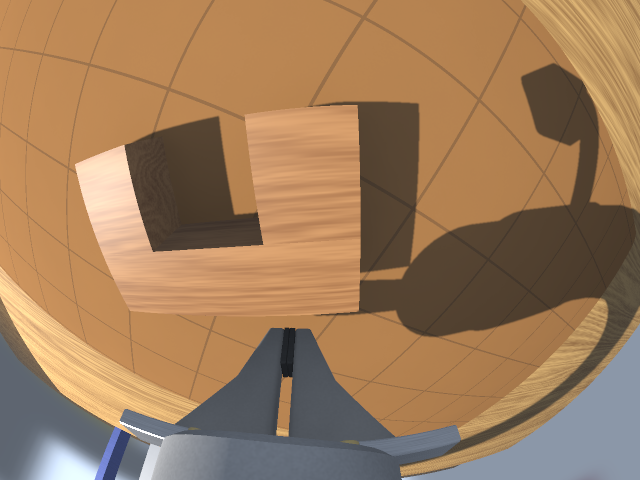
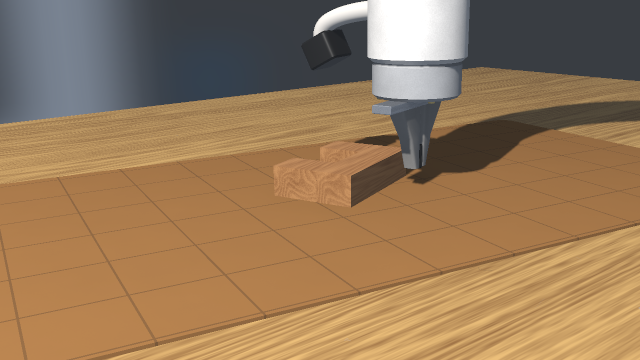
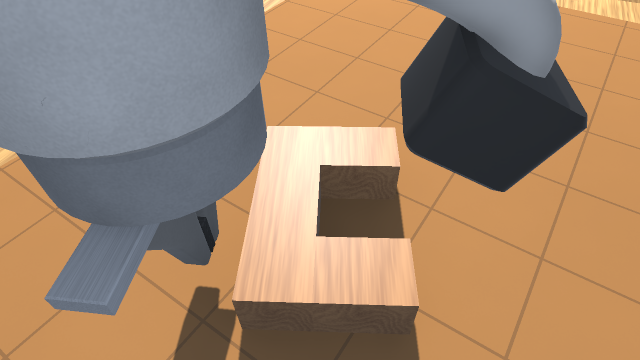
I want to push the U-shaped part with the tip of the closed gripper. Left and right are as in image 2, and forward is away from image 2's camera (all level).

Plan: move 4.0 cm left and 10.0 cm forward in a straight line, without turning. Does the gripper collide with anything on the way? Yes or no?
Yes
